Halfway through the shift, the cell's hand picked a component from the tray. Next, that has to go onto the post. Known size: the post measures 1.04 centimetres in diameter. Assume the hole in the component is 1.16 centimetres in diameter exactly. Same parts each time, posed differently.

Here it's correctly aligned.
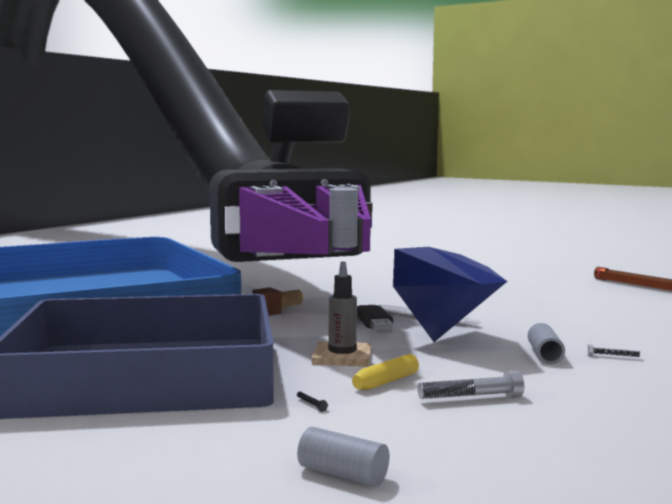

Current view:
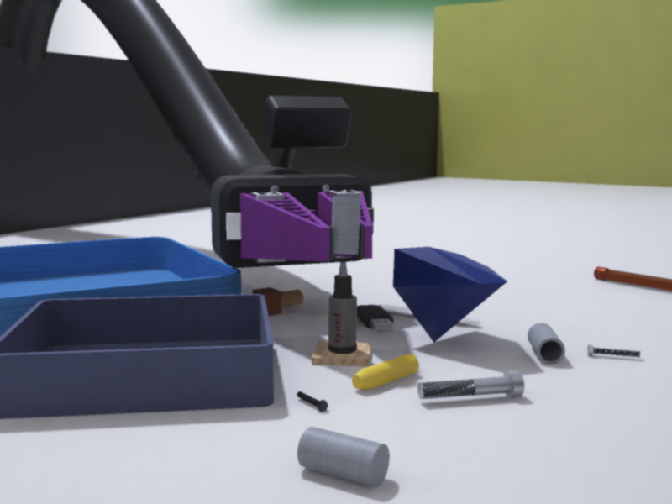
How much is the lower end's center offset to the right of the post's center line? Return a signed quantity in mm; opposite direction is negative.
0.5
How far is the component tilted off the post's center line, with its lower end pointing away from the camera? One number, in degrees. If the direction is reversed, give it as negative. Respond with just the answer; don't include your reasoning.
-7
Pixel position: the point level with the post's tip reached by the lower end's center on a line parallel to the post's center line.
[344, 262]

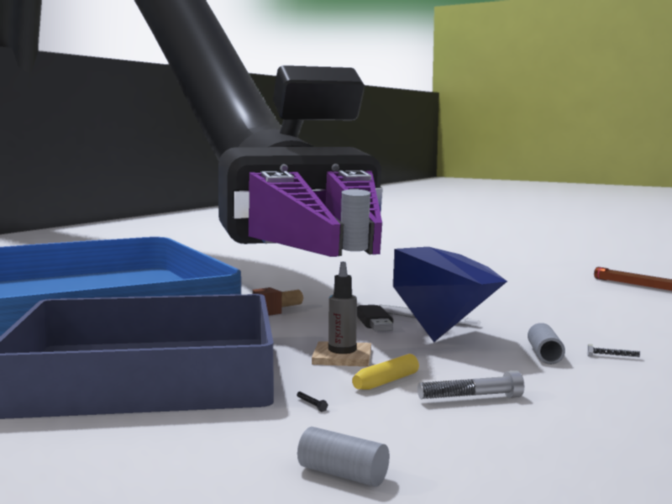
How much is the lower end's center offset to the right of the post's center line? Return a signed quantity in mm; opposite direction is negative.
5.7
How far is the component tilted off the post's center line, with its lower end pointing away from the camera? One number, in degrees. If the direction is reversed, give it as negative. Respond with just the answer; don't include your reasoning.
8
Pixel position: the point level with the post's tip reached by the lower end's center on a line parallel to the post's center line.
[353, 261]

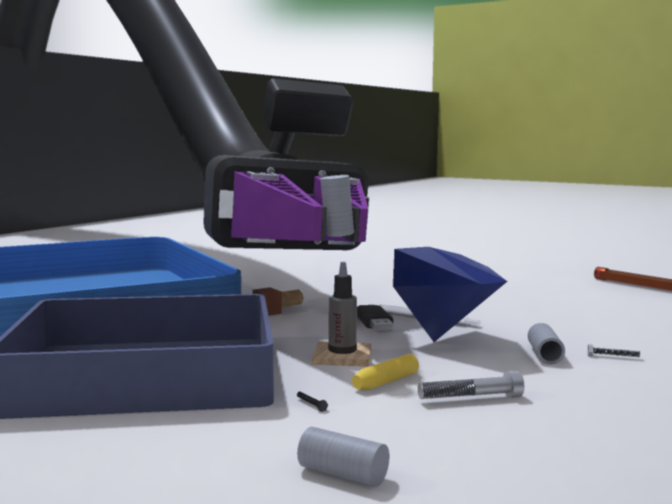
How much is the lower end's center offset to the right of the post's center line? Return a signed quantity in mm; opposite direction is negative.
-1.8
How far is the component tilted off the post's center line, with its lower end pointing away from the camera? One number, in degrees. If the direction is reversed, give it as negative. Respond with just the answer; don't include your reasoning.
2
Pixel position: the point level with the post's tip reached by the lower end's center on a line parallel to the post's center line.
[339, 263]

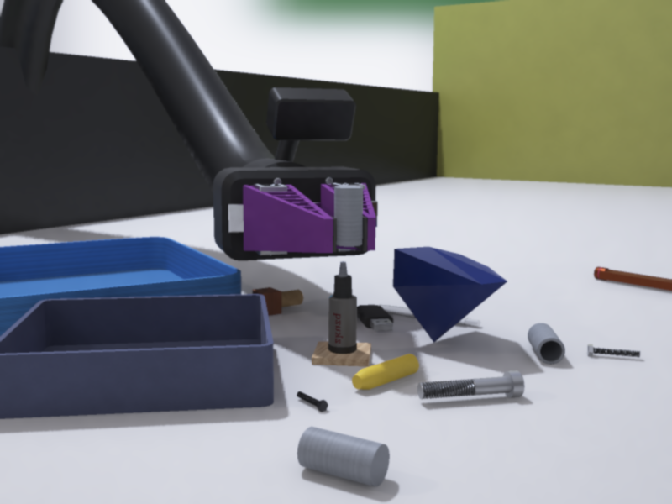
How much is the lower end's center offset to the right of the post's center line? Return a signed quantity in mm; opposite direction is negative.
2.5
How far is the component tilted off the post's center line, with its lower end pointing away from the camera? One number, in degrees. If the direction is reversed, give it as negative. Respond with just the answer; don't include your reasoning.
0
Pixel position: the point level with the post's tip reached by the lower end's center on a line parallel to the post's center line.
[347, 263]

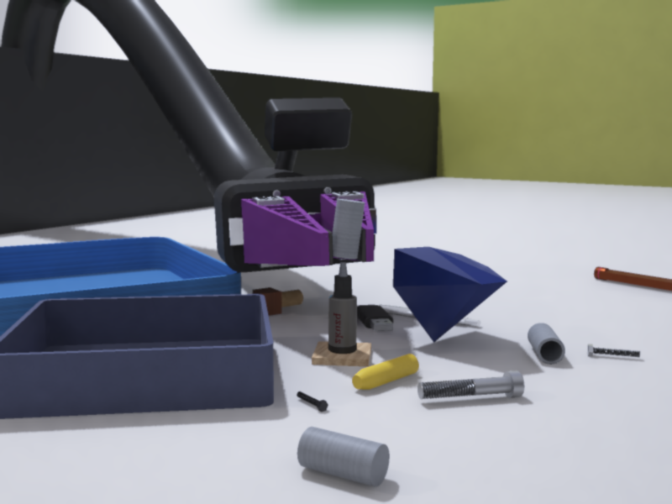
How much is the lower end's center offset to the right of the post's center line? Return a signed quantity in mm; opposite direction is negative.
0.1
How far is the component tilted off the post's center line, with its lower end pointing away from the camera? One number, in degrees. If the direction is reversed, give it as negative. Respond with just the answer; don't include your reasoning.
-3
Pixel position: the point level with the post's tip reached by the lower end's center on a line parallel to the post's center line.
[343, 261]

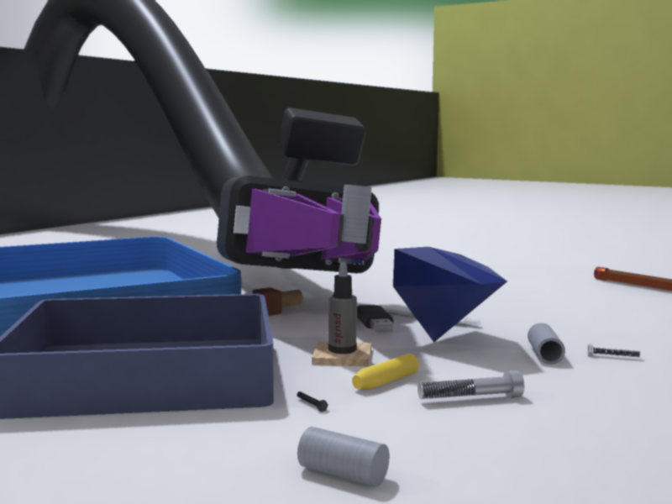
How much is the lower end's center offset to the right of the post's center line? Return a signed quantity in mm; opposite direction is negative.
4.8
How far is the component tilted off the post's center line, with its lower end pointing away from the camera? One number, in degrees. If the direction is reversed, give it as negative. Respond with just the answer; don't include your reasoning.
-8
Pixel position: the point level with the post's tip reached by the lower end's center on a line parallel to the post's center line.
[352, 260]

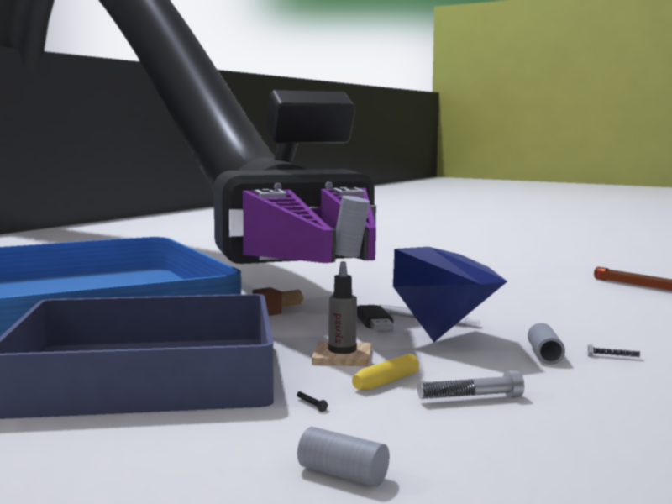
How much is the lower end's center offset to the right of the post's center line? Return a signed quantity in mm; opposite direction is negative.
1.2
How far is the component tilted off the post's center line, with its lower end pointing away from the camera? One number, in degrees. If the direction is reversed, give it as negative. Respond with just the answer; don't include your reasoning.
3
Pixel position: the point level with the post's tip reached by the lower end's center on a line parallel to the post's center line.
[345, 261]
